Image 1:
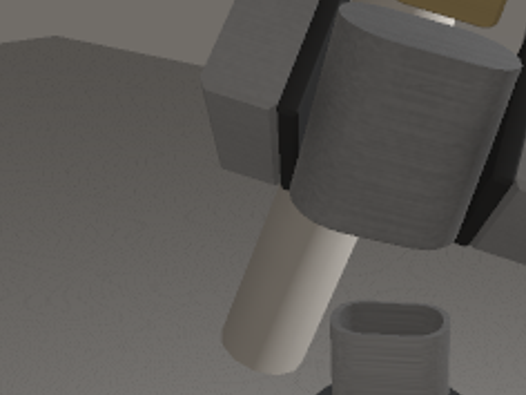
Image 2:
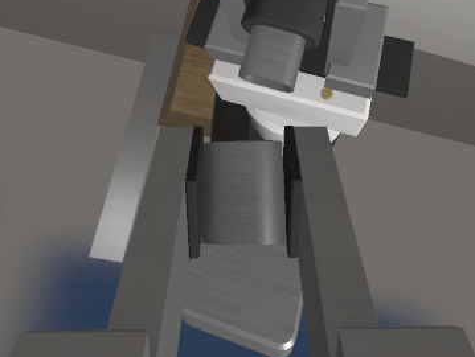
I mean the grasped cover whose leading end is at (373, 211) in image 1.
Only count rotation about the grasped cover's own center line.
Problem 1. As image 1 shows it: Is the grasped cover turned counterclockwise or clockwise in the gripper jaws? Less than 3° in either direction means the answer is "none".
counterclockwise

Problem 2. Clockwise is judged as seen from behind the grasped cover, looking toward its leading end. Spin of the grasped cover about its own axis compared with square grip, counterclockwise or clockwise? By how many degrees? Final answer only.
11.9° counterclockwise

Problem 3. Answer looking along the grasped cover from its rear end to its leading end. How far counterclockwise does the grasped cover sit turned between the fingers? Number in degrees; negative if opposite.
11.9

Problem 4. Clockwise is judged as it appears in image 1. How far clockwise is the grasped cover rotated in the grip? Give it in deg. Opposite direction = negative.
-11.9
